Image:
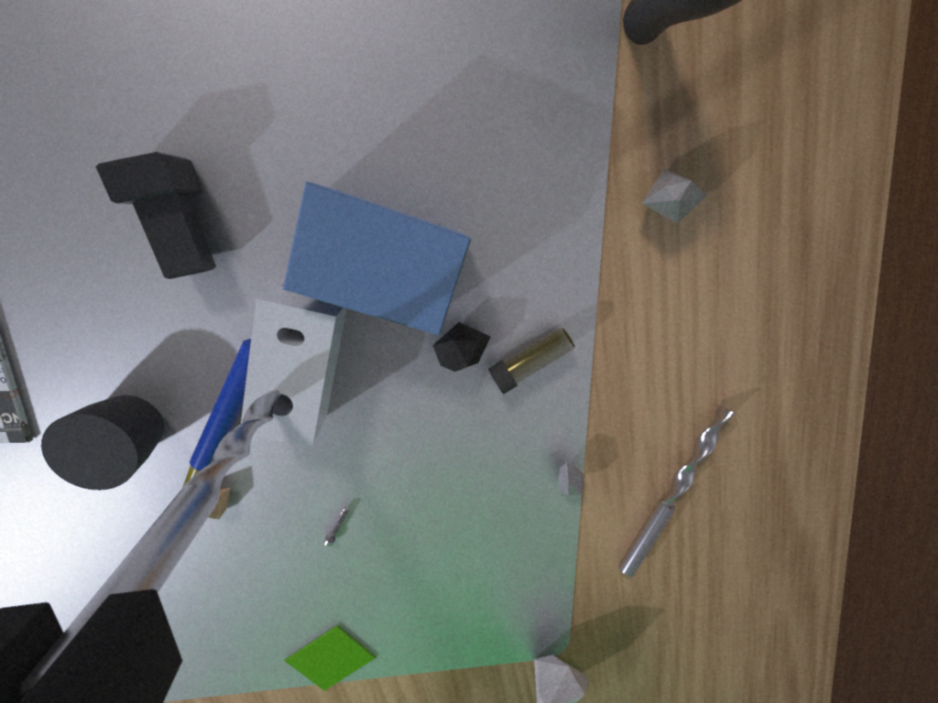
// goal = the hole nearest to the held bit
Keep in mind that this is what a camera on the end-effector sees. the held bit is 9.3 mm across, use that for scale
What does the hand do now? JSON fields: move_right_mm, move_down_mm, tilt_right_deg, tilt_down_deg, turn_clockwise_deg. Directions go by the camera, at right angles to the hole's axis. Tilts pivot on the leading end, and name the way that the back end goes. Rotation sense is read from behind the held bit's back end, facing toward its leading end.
{"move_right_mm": 2.8, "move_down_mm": 2.9, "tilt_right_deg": 0, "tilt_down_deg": -1, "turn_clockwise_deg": 0}
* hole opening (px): (280,405)
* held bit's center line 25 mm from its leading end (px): (248,430)
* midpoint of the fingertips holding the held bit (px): (95,636)
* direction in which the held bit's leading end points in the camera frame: [-0.11, -0.33, 0.94]
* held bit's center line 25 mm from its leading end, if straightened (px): (247,429)
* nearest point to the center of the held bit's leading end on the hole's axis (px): (280,405)
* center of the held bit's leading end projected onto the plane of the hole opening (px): (272,398)
